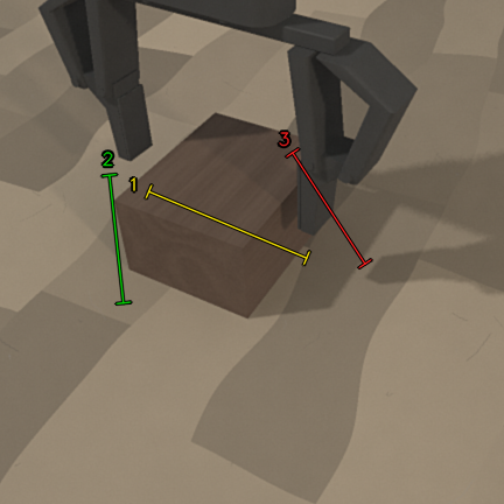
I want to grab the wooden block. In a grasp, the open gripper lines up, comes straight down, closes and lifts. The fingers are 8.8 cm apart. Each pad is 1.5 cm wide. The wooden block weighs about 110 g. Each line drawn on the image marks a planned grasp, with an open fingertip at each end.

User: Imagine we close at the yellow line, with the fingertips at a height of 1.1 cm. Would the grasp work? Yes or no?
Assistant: Yes
